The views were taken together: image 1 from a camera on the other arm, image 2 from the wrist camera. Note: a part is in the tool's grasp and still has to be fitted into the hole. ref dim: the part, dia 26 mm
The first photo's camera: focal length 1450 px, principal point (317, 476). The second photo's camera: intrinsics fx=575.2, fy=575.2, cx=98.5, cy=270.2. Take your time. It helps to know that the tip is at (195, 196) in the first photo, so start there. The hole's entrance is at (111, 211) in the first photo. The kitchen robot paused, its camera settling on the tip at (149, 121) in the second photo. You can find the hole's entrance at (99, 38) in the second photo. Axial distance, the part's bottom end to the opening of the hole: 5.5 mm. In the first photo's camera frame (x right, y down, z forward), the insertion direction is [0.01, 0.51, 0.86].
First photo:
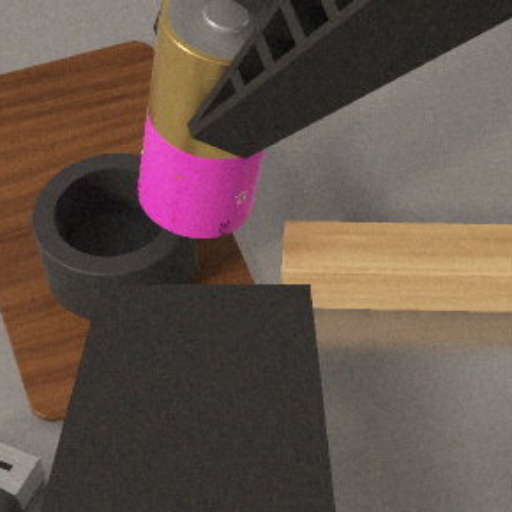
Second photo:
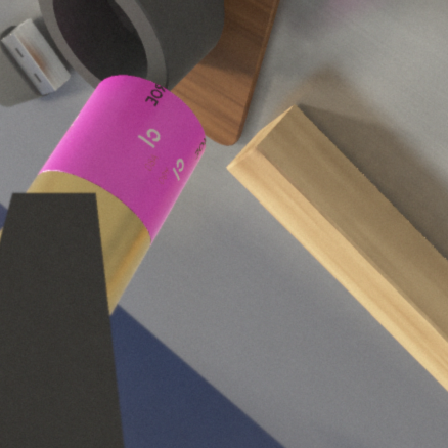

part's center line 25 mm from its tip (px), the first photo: (209, 113)
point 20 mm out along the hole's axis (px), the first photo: (99, 150)
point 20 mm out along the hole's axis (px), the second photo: (33, 98)
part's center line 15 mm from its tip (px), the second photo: (115, 177)
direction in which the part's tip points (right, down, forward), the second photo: [0.49, -0.82, 0.30]
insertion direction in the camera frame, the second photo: [0.66, -0.71, 0.26]
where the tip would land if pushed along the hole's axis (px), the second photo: (166, 105)
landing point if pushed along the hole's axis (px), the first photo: (197, 212)

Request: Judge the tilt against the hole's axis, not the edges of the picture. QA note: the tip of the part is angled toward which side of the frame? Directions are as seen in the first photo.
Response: Left

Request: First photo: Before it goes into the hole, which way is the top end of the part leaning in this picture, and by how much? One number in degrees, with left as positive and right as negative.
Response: -11.9°

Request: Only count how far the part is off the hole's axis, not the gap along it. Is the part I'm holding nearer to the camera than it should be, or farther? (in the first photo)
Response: It's nearer than it should be.

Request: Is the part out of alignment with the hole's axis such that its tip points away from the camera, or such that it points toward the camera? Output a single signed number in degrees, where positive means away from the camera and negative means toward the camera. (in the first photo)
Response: -1.3

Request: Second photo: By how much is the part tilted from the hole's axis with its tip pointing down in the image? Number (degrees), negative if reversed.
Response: -10.7
